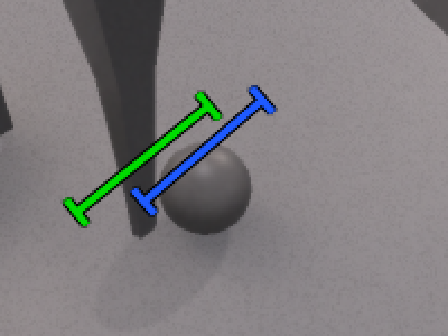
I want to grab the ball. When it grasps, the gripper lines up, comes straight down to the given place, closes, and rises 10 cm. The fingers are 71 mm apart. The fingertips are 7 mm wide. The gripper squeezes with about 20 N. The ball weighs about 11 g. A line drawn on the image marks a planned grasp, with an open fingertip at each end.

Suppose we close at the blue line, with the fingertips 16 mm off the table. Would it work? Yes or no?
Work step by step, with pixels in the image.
Open fingertips: [143, 201] and [262, 100]
Way in: clear.
The fingers overlap it by 13 mm from their tips.
They only catch its edge, so the first finger pushes it aside.
Answer: No
